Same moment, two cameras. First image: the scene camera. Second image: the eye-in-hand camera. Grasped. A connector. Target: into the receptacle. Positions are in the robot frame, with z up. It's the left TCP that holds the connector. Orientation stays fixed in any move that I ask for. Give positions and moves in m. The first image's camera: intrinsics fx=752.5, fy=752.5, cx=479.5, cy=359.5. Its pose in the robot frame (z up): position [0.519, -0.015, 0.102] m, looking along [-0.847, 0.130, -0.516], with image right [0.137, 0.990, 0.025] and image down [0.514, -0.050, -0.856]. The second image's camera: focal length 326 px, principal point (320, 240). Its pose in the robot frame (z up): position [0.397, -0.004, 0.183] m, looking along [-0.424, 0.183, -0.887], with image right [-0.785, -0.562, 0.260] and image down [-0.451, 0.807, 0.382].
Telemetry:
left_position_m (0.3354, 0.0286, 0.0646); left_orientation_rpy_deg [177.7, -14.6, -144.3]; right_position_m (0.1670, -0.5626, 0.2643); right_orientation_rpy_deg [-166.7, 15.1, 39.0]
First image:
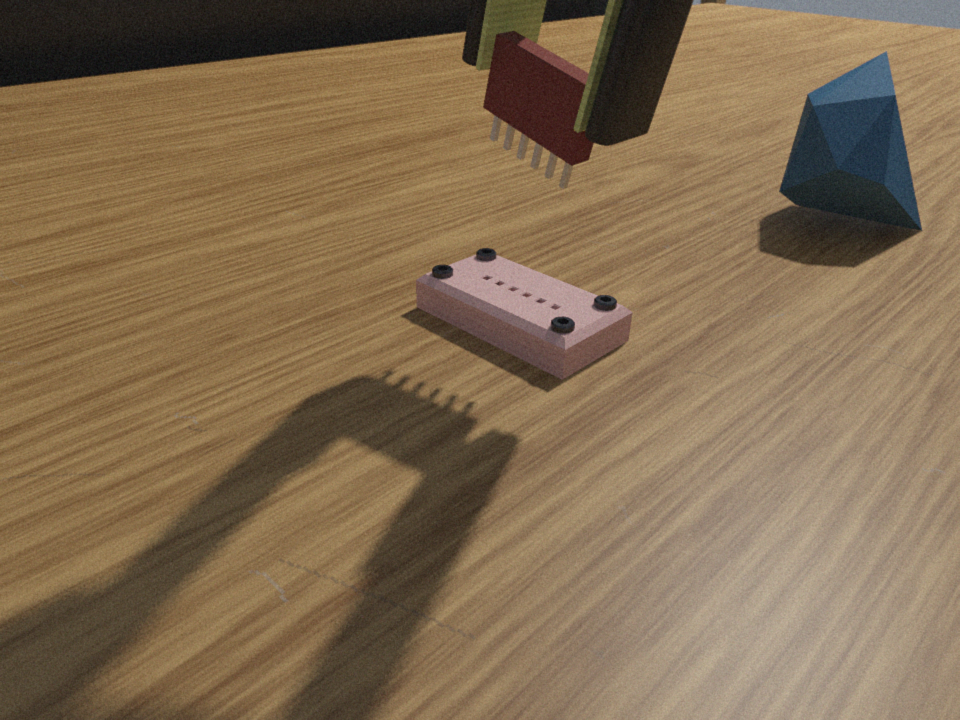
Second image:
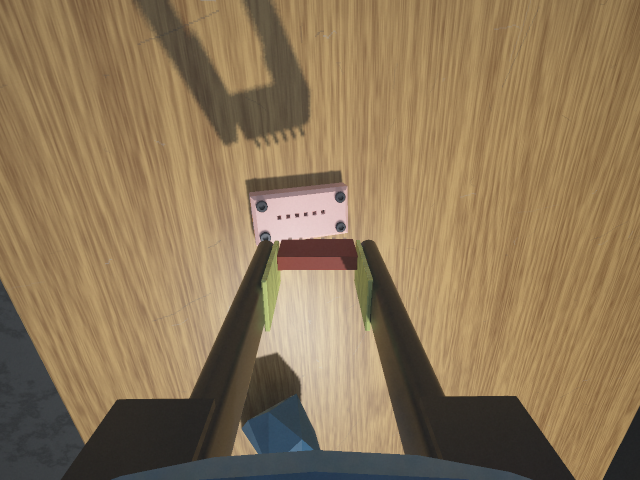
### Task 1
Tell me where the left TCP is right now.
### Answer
(0.3354, 0.0286, 0.0646)

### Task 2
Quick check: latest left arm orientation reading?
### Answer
[177.7, -14.6, -144.3]

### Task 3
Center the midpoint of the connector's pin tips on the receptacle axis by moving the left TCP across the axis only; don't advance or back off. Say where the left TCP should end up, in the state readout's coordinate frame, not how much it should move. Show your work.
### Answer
Now at (0.3354, 0.0286, 0.0646)
Move by (-0.0003, 0.0000, 0.0000)
x: 0.3354 - 0.0003 = 0.3351
y: 0.0286 + 0.0000 = 0.0286
z: 0.0646 + 0.0000 = 0.0646
Answer: (0.3351, 0.0286, 0.0646)
